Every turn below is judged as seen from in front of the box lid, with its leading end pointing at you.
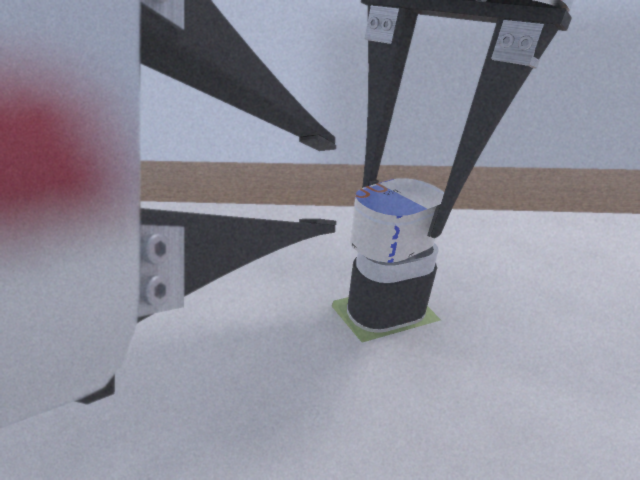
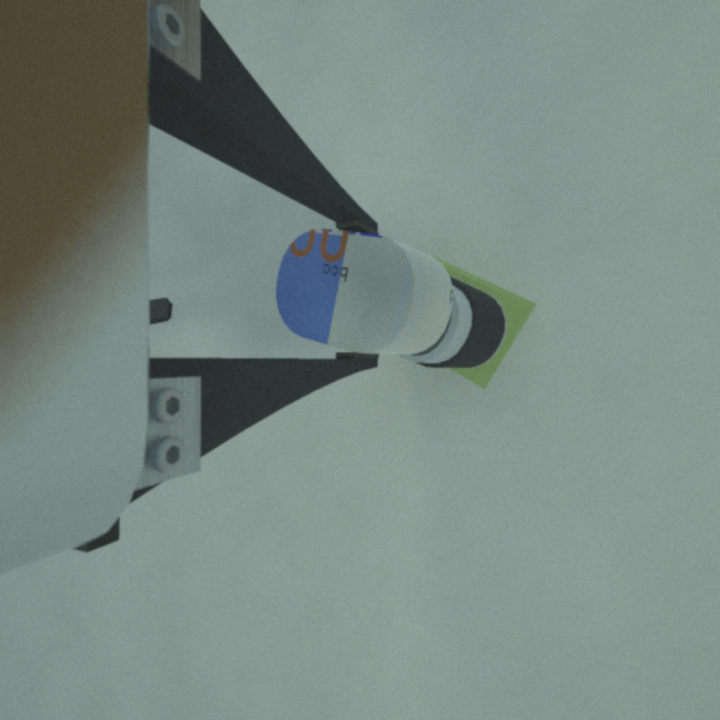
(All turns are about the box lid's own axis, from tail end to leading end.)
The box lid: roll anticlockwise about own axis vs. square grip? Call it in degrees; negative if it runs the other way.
14

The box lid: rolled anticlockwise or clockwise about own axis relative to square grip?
anticlockwise

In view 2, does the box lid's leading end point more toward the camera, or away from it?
away
